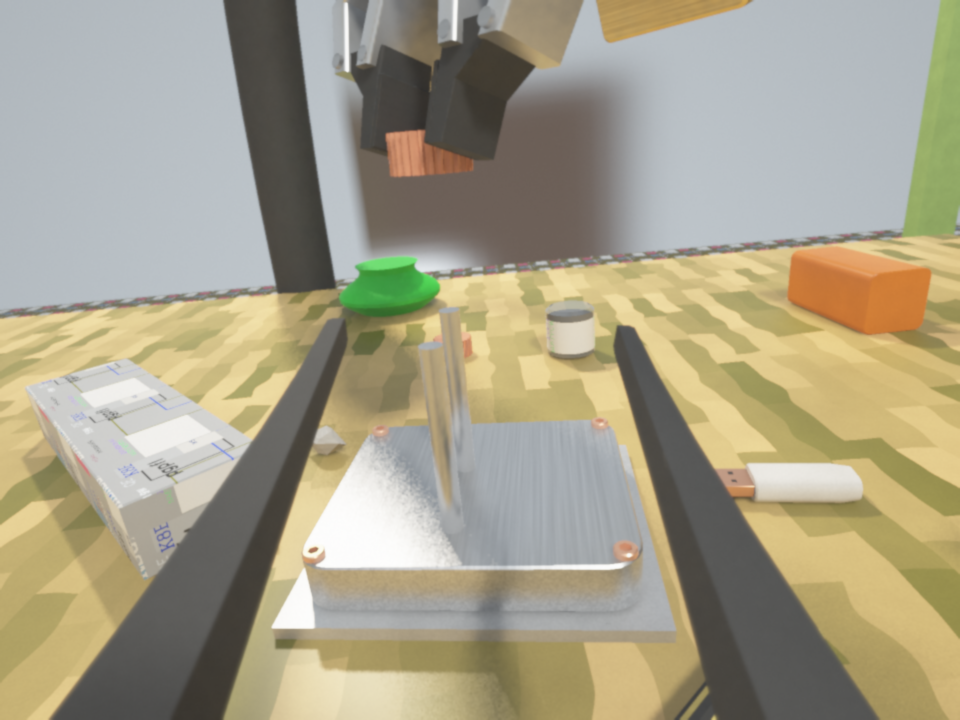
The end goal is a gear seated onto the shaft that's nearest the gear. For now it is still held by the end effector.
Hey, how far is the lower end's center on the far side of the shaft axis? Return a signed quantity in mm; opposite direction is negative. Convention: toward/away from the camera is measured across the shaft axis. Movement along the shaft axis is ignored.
1
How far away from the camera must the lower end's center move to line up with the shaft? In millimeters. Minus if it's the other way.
-1
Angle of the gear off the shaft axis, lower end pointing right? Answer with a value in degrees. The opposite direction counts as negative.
-1.3
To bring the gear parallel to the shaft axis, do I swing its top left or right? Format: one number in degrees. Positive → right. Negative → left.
-1.3
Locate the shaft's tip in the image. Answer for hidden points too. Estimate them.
(448, 309)
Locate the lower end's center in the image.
(432, 172)
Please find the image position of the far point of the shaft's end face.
(448, 307)
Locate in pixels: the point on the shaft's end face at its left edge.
(438, 311)
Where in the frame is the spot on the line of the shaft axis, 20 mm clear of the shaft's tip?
(442, 248)
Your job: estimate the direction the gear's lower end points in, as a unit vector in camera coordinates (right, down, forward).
[0.07, 0.94, 0.34]
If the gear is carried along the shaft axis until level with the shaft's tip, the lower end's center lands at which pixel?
(447, 309)
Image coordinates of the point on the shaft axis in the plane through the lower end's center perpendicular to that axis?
(433, 172)
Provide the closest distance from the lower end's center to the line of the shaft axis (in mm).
1 mm
